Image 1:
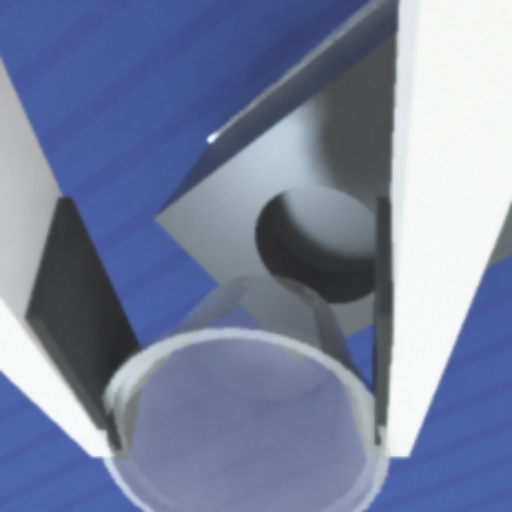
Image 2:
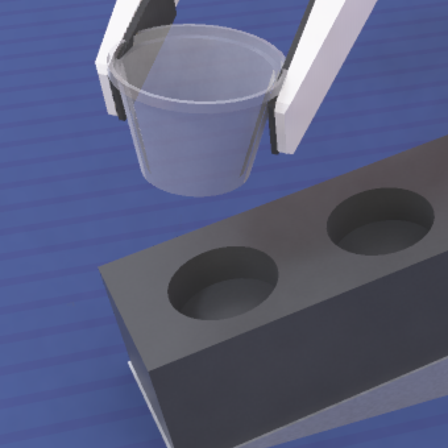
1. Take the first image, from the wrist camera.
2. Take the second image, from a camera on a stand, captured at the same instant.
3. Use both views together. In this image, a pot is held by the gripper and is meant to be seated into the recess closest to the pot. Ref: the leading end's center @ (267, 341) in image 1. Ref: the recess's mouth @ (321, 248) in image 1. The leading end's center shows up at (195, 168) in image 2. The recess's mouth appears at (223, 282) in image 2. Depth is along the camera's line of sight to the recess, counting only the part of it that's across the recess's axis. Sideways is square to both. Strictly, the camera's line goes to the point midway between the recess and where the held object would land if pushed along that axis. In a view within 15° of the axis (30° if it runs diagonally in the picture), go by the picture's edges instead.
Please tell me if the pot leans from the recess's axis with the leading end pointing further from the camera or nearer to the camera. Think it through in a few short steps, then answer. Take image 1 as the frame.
If it were straight, the pot would be seen about 46° from end-on
It's seen about 34° from end-on
Its rear end leans 46 - 34 = 12° nearer to the camera, so its leading end points further from the camera
Answer: Further
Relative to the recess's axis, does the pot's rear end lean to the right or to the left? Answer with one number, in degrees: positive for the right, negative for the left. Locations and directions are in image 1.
+7
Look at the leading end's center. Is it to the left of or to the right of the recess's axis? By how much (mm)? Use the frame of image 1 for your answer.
Left, 1.8 mm
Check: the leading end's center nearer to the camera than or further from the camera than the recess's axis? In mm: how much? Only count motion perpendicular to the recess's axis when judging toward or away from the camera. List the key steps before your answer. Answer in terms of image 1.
Image 1: leading end at (267, 341), recess at (321, 248)
Image 2: leading end at (195, 168), recess at (223, 282)
Let g be the gap along the axis, d the offset away from image 1's camera, and s the offset to the right in image 1
s ≈ -1.8 mm
In image 1 it looks 15.5 mm out along the axis: 0.61 g + 0.79 d + 0.01 s = 15.5
In image 2 it looks 24.0 mm out along the axis: 0.78 g - 0.39 d - 0.49 s = 24.0
Solving: g = 28.5 mm, d = -2.3 mm
Answer: Nearer, 2.3 mm
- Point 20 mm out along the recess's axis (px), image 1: (290, 321)
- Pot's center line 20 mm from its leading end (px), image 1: (249, 430)
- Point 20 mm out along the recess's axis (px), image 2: (203, 209)
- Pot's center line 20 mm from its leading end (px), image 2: (198, 80)
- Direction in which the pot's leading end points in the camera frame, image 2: [-0.10, 0.82, 0.56]
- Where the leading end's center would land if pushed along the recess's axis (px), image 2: (223, 273)
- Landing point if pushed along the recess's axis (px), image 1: (316, 234)
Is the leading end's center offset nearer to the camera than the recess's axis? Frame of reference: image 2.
No
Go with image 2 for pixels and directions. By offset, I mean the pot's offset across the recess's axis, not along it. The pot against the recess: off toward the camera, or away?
away
